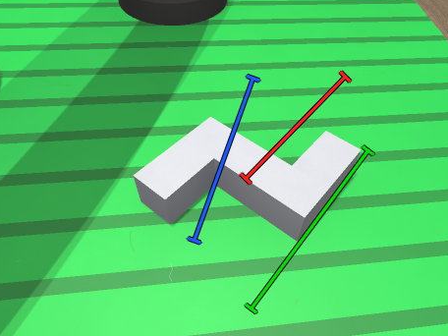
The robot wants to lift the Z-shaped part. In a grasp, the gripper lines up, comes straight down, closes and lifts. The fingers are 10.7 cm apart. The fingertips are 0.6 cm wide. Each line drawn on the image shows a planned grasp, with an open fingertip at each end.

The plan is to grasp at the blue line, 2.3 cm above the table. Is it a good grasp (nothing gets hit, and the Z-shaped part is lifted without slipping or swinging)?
No.
